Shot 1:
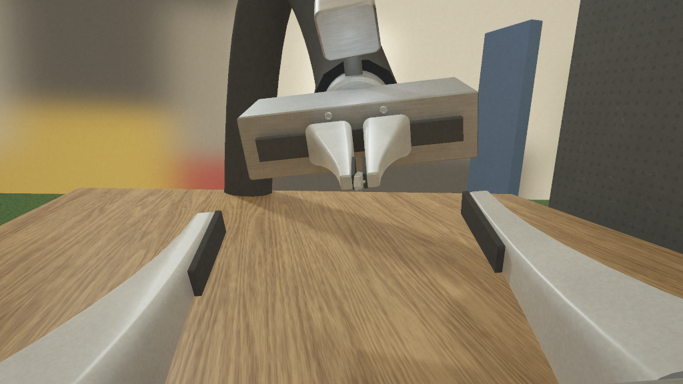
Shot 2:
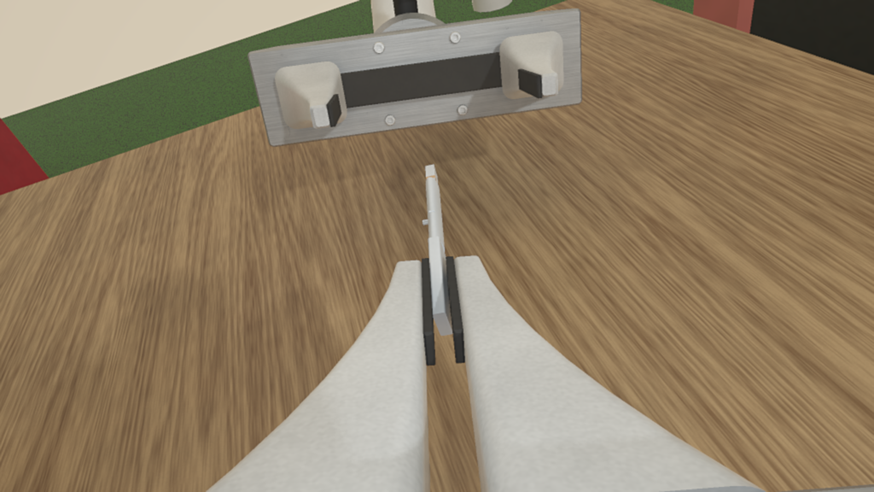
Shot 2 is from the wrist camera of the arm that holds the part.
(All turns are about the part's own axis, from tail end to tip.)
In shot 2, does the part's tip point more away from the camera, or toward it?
away

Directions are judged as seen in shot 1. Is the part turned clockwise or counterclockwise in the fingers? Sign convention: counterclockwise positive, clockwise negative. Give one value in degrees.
-10

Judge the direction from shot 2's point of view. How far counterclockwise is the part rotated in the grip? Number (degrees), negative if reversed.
10

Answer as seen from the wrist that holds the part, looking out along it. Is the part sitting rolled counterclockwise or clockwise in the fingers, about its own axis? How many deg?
counterclockwise, 10 deg
